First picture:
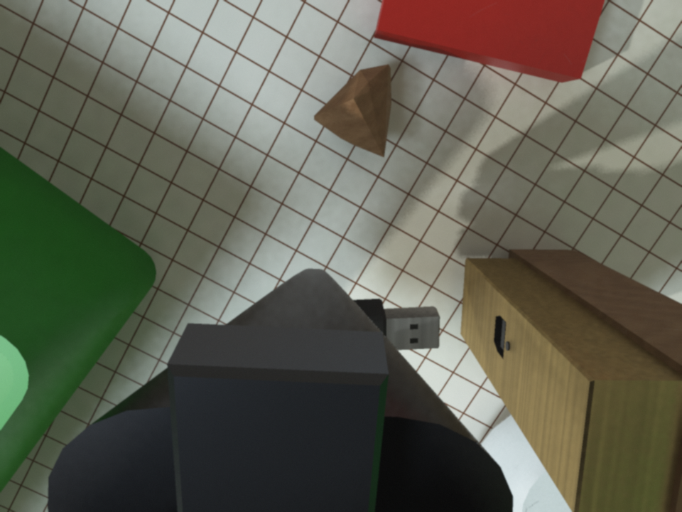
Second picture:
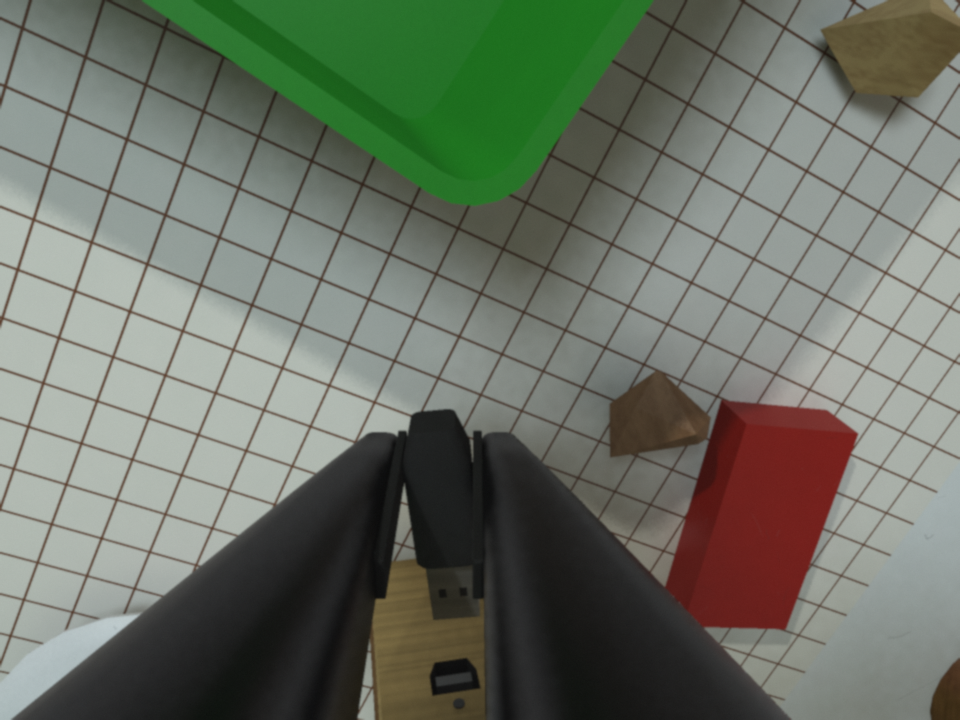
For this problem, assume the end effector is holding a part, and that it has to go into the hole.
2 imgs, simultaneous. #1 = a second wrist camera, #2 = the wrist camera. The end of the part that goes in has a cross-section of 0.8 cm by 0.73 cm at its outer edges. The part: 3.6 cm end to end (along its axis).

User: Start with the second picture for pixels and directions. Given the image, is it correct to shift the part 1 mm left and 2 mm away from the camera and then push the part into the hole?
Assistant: Not yet. That move goes the wrong way. Tilt the part's rear end 3° right, pivoting on its leading end. Turn it 9° counterclockwise, as seen from its rear end. Move the part 1 mm left and 2 mm toward the camera. Then slide it straight in.
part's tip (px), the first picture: (436, 324)
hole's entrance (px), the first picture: (499, 334)
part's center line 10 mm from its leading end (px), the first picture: (392, 326)
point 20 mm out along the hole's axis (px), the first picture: (410, 333)
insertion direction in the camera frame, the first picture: [1.00, 0.01, 0.01]
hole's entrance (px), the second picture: (453, 675)
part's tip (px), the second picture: (457, 605)
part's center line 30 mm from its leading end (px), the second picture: (437, 455)
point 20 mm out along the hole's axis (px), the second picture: (447, 584)
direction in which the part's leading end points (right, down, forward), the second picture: [0.10, 0.92, 0.39]
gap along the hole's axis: 14 mm
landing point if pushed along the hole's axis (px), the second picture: (460, 666)
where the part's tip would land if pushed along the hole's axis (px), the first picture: (497, 325)
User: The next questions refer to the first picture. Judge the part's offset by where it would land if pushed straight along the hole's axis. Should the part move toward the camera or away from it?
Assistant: toward
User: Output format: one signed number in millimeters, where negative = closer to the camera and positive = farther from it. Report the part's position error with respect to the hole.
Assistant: 1
